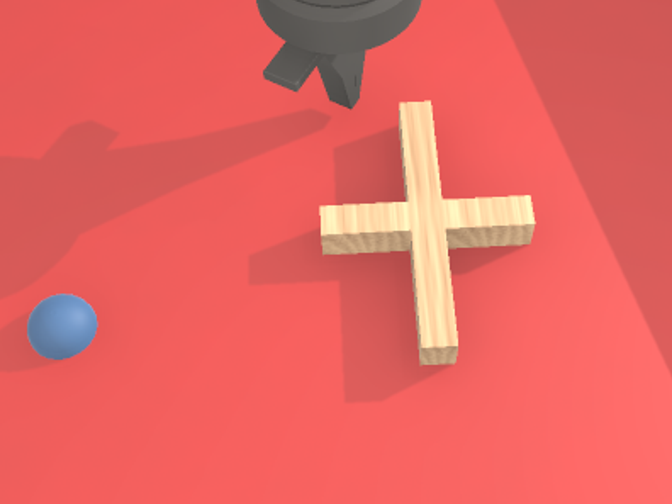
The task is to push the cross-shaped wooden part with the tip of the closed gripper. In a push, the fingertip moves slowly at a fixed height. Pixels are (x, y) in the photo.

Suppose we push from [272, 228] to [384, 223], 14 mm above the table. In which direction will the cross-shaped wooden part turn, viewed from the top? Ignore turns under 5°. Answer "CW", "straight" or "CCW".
straight
